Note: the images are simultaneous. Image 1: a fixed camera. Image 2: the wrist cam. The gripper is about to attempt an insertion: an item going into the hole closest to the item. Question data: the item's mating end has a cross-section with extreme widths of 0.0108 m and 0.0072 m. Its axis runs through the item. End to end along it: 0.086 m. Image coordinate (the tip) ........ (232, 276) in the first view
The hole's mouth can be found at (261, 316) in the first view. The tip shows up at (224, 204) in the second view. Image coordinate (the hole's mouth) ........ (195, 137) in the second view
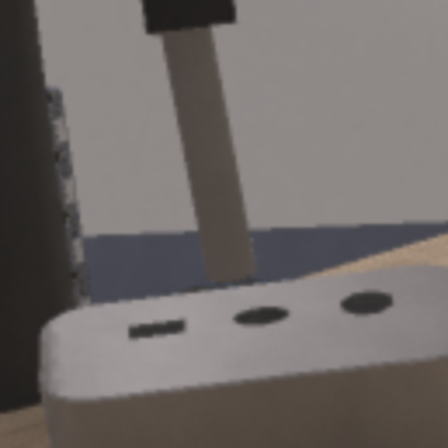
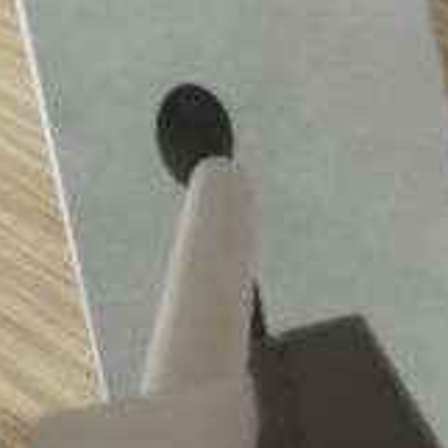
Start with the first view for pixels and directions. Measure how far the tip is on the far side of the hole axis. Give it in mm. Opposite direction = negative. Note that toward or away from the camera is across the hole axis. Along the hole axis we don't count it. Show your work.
The first view: tip at (232, 276), hole at (261, 316)
The second view: tip at (224, 204), hole at (195, 137)
Let g be the gap along the axis, d the offset away from the first view's camera, and s the offset to the right in the first view
s ≈ -4.9 mm
In the first view it looks 9.3 mm out along the axis: 0.89 g + 0.45 d = 9.3
In the second view it looks 3.6 mm across the axis (right is positive): -0.96 d - 0.29 s = 3.6
Solving: g = 11.6 mm, d = -2.3 mm
Answer: -2.3
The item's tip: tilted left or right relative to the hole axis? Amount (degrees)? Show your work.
Tip at (232, 276)
50 mm back along its center line: (192, 62)
If it were straight, that would be at (201, 66)
The difference has a component of 9.0 px left
At about 4.79 px/mm, that's 9.0 / 4.79 = 1.9 mm
Its rear end leans asin(1.9 / 50) = 2° that way, so its tip points right
Answer: 2 degrees right
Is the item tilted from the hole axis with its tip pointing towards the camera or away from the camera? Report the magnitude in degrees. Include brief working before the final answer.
If it were straight, the item would be seen about 64° from end-on
It's seen about 68° from end-on
Its rear end leans 68 - 64 = 4° away from the camera, so its tip points towards the camera
Answer: 4 degrees towards
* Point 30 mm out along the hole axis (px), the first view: (243, 193)
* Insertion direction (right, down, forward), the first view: [0.19, 0.92, 0.35]
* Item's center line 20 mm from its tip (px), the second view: (212, 275)
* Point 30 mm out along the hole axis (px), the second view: (189, 213)
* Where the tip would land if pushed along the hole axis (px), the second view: (224, 175)
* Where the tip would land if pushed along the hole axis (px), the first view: (239, 323)
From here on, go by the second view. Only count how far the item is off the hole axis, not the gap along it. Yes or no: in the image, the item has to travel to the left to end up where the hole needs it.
Yes
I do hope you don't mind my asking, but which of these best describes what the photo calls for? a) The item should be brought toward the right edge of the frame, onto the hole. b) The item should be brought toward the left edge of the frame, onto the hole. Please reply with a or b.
b
